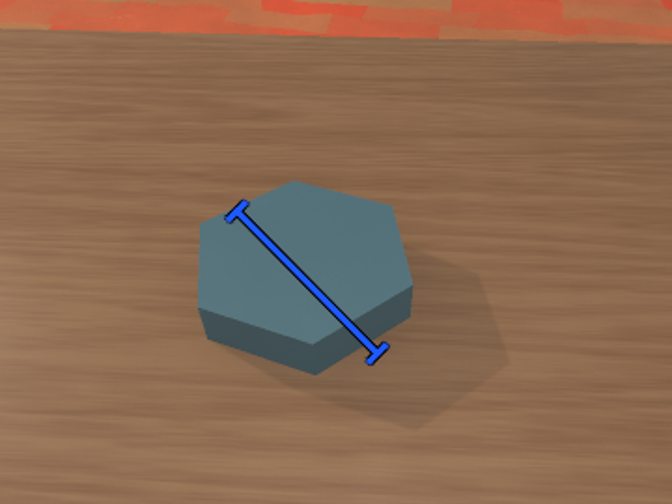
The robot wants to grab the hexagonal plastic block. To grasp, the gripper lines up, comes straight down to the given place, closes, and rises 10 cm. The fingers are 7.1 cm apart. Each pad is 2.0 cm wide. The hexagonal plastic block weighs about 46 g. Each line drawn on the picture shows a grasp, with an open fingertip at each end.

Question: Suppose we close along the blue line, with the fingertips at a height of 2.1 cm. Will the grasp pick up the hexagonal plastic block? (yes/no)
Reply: no
